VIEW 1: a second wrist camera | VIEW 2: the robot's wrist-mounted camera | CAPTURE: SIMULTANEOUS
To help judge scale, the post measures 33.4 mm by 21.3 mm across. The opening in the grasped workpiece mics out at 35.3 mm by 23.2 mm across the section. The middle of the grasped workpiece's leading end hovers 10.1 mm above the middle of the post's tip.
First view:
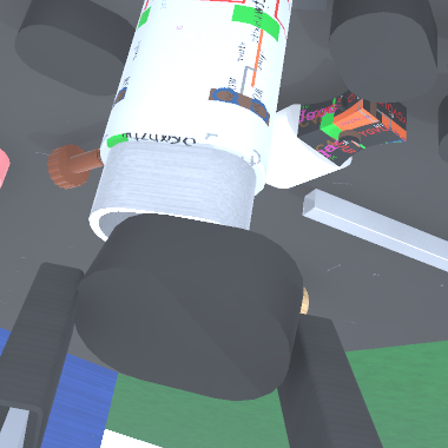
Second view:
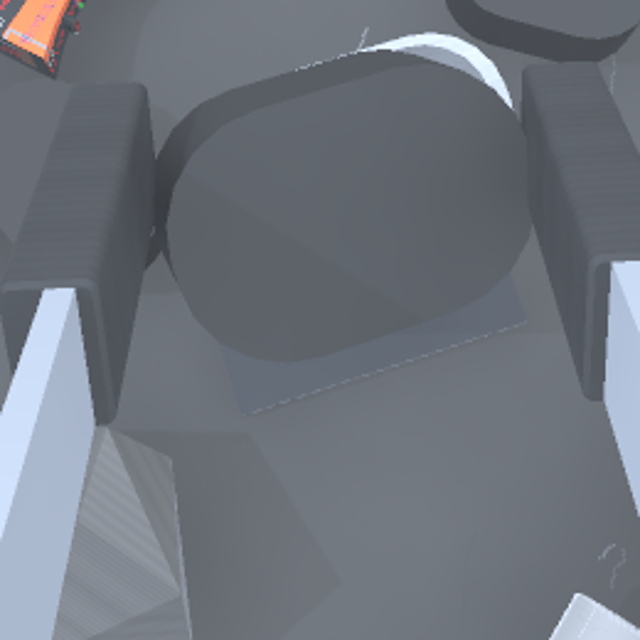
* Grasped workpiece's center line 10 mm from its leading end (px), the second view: [343, 201]
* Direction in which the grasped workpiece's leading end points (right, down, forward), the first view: [0.29, -0.52, 0.80]

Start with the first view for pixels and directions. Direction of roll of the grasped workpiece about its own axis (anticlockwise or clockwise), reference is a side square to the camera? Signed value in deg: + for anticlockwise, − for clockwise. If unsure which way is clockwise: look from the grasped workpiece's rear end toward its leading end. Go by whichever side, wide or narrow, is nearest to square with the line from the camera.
15

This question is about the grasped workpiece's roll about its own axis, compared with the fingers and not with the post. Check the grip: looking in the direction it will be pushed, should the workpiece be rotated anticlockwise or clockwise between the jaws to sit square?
It should be rotated clockwise between the jaws.

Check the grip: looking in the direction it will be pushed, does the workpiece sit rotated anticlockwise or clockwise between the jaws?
It sits rotated anticlockwise between the jaws.
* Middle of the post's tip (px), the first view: [166, 236]

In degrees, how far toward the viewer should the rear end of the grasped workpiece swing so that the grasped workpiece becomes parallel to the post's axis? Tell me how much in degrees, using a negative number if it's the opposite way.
-25
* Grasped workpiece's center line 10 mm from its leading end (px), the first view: [186, 311]
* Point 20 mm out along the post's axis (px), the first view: [146, 328]

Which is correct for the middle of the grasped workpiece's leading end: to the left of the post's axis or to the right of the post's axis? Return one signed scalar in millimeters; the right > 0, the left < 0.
8.4

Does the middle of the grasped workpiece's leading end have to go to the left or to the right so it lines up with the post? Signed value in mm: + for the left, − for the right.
8.4
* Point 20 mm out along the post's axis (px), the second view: [391, 83]

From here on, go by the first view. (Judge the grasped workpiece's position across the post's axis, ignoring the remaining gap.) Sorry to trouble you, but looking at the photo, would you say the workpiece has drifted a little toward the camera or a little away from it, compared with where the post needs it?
toward

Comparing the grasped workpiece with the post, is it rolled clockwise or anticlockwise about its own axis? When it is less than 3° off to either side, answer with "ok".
ok
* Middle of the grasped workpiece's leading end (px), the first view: [201, 276]
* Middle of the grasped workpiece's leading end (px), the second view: [321, 183]
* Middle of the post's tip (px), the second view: [380, 131]

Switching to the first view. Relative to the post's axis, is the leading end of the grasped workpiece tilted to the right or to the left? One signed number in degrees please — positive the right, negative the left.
9
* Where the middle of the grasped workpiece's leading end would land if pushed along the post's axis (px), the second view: [319, 202]
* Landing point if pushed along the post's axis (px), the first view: [210, 229]
